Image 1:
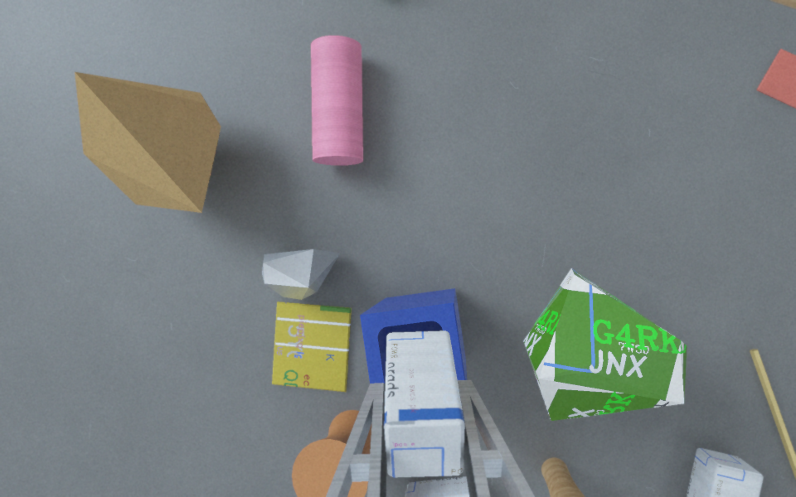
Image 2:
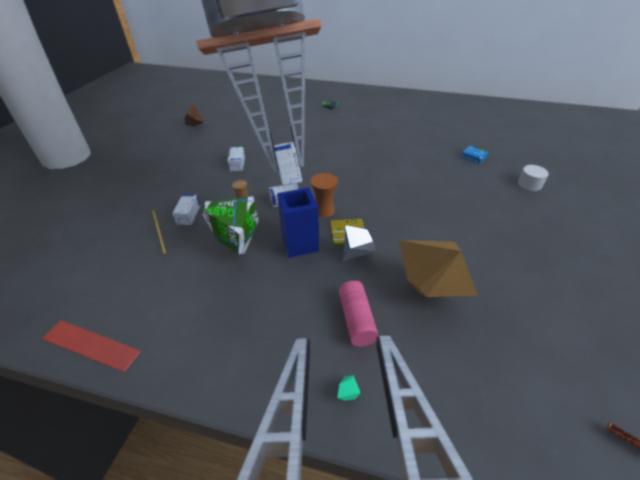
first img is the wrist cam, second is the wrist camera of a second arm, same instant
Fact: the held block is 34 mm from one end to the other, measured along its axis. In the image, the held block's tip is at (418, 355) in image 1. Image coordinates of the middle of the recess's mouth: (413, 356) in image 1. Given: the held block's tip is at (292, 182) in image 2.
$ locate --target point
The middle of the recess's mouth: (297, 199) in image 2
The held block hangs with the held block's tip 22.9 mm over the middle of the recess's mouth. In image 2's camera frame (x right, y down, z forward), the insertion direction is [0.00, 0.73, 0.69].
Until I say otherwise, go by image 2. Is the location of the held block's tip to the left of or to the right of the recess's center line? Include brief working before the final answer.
Tip at (292, 182), recess at (297, 199)
Gap along the axis ≈ 22.9 mm
Pushed straight in, it lands at (293, 203)
Its miss has a component of 3.7 px to the left
Scale that way ≈ 1.08 px/mm
Offset = 3.7 / 1.08 = 3.4 mm
Answer: left

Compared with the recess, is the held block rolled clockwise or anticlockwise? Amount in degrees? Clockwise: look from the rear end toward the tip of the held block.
8° clockwise

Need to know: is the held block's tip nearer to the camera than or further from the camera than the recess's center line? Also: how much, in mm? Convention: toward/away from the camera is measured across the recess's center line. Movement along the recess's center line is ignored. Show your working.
Image 2: tip at (292, 182), recess at (297, 199)
Image 1: tip at (418, 355), recess at (413, 356)
Let g be the gap along the axis, d the offset away from image 2's camera, and s the offset to the right in image 2
s ≈ -3.4 mm
In image 2 it looks 14.7 mm out along the axis: 0.8 g + 0.6 d = 14.7
In image 1 it looks -1.0 mm out along the axis: 0.24 g + 0.91 d + 0.33 s = -1.0
Solving: g = 22.8 mm, d = -5.9 mm
Answer: 5.9 mm nearer

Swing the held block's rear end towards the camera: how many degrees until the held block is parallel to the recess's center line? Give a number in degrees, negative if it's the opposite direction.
26

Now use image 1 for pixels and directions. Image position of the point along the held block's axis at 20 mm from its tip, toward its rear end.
(422, 406)

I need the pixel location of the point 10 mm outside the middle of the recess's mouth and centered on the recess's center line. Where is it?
(410, 363)

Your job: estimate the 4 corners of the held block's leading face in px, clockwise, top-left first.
(389, 333), (446, 331), (445, 375), (392, 377)

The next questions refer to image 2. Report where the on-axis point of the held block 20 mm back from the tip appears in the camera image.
(287, 159)

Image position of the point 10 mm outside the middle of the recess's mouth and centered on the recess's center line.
(296, 190)

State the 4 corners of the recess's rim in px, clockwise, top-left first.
(283, 194), (305, 190), (311, 204), (288, 208)

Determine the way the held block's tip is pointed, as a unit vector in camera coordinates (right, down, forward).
[0.18, 0.93, 0.31]

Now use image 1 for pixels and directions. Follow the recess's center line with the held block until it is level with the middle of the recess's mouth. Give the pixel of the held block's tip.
(424, 339)
